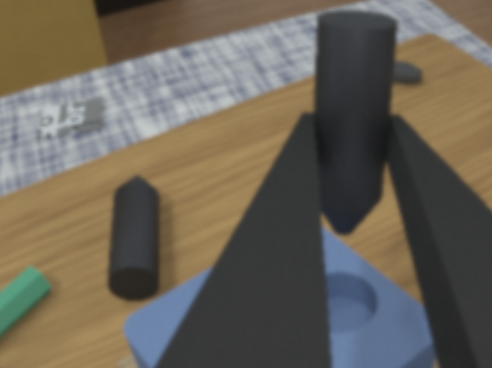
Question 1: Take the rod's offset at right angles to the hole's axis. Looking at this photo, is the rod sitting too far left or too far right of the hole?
It's sitting too far right.

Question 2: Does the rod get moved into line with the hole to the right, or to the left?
left

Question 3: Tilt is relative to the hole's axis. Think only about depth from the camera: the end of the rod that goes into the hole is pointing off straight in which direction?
Toward the camera

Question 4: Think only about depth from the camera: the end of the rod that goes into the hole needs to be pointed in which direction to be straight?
Away from the camera

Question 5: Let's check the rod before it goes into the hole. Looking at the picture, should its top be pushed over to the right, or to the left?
Left

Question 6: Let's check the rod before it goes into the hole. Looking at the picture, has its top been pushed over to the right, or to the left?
Right
